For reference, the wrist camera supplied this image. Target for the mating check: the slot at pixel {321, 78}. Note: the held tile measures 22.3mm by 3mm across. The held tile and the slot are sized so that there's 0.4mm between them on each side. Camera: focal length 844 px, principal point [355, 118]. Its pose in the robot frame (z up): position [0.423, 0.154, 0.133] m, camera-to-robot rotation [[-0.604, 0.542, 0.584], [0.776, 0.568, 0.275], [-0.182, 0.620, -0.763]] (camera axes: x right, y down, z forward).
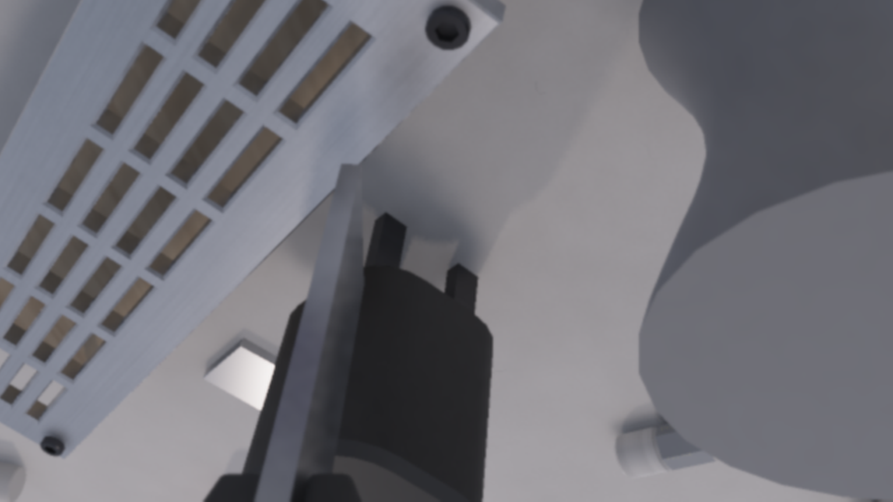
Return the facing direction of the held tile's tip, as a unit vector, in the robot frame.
[0.19, 0.07, -0.98]
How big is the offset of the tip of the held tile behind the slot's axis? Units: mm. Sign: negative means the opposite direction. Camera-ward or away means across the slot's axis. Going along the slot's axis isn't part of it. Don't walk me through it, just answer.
10.4
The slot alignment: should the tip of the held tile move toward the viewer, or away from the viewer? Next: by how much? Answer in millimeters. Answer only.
toward, 10.4 mm
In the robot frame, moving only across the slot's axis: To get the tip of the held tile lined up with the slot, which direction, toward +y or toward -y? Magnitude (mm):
-y, 16.2 mm
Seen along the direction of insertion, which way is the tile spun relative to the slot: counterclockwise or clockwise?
It's spun counterclockwise.
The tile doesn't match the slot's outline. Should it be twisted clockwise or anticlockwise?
clockwise
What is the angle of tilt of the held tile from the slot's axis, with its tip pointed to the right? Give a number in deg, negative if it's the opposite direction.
-4
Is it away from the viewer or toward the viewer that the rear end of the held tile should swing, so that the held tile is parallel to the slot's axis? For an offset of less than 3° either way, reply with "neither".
away
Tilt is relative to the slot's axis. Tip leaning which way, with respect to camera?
Away from the camera.
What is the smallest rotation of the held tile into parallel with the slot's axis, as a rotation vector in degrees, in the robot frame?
[0, 11, 1]
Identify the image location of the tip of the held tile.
[353, 226]
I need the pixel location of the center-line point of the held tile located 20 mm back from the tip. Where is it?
[334, 314]
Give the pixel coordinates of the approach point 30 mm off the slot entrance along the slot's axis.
[260, 201]
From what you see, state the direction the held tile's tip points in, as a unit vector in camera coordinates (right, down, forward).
[0.12, -0.47, 0.88]
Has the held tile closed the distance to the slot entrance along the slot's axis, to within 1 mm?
no
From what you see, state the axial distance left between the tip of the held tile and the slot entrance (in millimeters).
17.5 mm
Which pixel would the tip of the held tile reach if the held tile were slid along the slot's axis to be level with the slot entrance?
[378, 155]
